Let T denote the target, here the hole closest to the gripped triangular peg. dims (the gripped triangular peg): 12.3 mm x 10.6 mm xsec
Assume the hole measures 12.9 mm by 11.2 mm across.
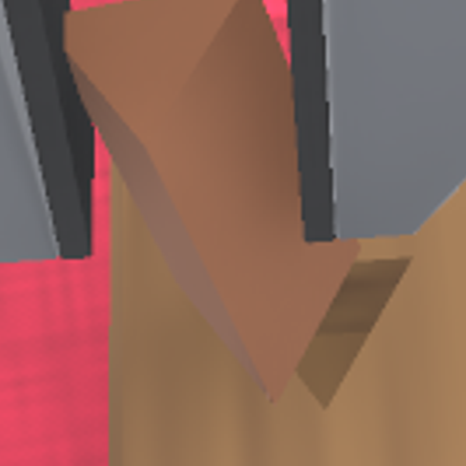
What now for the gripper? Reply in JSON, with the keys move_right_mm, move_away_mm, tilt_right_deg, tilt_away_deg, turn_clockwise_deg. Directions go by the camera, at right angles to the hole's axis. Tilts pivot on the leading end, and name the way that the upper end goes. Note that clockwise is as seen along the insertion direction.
{"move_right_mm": 3.1, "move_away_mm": 1.3, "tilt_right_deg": 11, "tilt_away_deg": -1, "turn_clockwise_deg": 0}
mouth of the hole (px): [319, 311]
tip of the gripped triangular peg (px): [270, 311]
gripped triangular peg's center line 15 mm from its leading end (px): [205, 173]
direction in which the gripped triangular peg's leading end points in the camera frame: [0.19, 0.61, 0.77]
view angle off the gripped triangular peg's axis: 36 degrees
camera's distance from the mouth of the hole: 14.4 cm
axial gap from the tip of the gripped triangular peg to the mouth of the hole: 2.6 mm
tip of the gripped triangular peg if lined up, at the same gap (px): [317, 289]
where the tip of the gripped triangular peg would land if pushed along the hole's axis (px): [272, 333]
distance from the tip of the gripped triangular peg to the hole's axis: 3.4 mm
